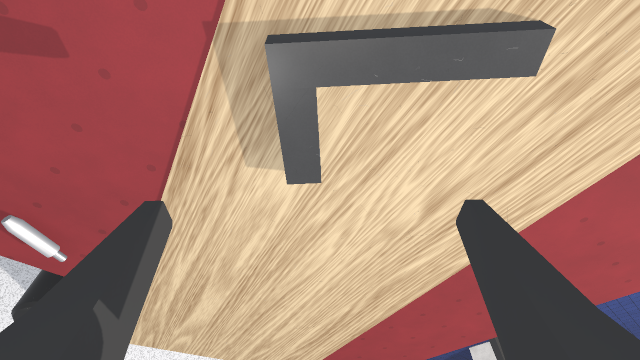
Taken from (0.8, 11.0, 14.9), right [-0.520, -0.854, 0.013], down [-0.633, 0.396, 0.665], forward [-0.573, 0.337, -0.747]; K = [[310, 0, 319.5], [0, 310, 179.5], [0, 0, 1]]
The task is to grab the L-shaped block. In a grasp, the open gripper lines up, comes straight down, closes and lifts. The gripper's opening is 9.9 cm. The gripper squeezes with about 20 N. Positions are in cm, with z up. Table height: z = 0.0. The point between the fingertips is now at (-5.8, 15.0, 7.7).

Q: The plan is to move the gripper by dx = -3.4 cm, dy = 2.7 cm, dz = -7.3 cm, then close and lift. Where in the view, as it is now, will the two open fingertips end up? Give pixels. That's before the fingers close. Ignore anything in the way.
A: (224, 169) and (388, 169)

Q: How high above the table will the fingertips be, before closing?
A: 0.4 cm

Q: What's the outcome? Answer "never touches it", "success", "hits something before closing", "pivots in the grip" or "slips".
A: success

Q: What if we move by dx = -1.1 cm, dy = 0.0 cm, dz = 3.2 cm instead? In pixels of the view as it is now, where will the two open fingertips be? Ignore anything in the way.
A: (159, 317) and (509, 314)

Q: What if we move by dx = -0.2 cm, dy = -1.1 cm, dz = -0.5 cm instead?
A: (200, 193) and (489, 192)
